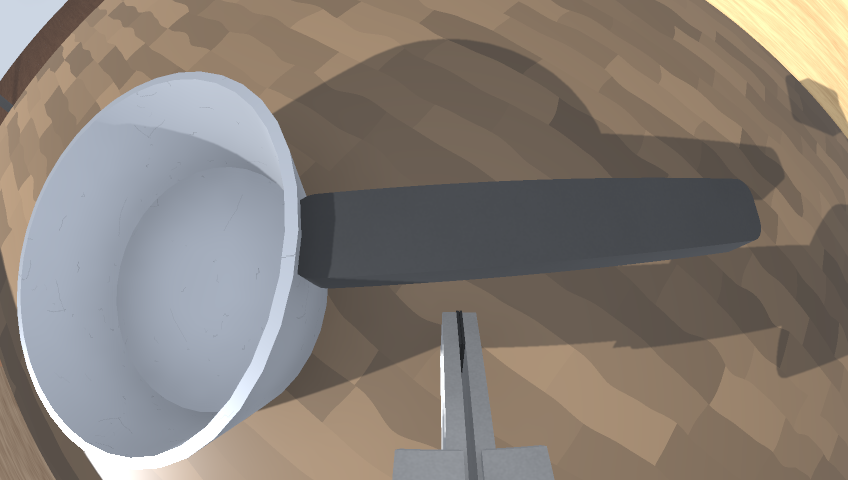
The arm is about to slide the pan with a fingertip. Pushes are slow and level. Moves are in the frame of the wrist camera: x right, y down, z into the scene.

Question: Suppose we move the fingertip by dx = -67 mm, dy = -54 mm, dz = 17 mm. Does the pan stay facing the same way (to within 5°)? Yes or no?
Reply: No

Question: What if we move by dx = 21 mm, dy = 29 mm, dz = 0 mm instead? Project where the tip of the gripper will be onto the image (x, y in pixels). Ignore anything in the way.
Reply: (513, 407)

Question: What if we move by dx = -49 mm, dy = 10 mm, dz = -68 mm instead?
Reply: (226, 460)

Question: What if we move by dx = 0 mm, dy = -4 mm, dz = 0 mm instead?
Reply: (457, 323)

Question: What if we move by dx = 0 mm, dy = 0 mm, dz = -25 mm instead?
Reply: (465, 357)

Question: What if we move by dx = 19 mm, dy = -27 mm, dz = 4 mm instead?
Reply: (511, 255)

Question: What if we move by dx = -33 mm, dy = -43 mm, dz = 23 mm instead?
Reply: (370, 213)
